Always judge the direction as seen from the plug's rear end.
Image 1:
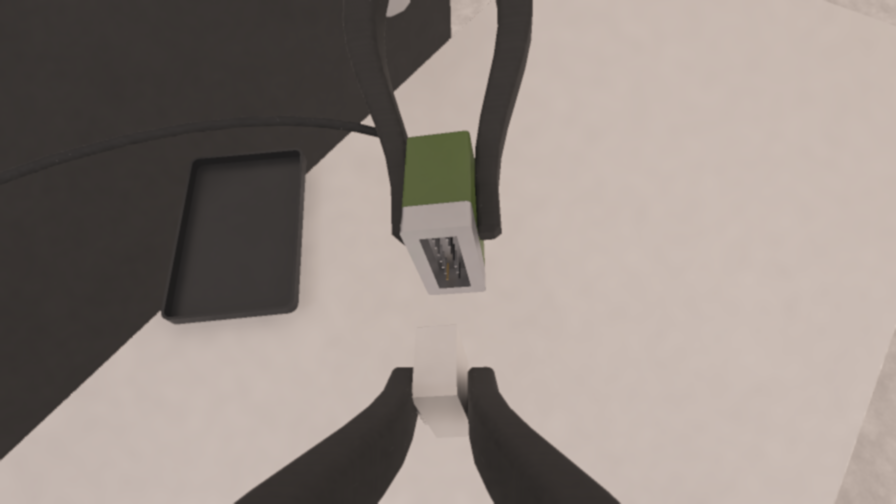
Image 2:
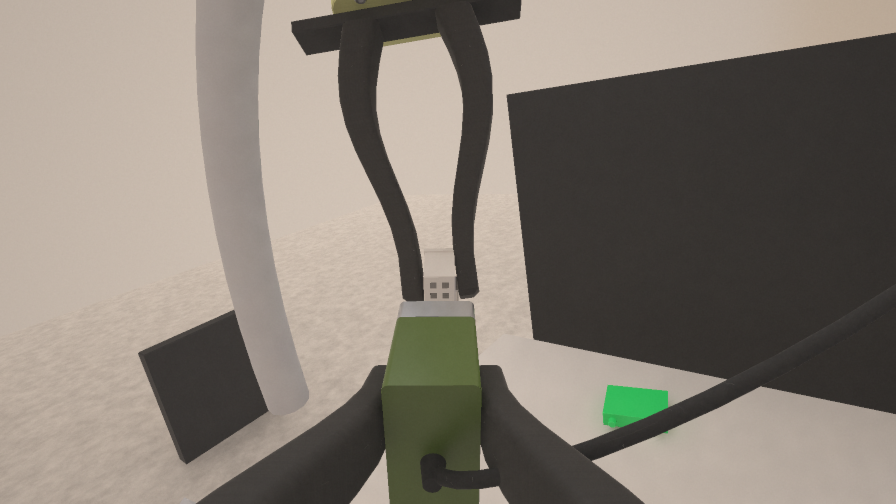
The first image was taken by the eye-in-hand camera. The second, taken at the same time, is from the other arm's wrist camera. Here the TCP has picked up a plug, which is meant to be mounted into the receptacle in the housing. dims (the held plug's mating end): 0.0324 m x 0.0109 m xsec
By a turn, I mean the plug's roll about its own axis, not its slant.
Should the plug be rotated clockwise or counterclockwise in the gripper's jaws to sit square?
Clockwise
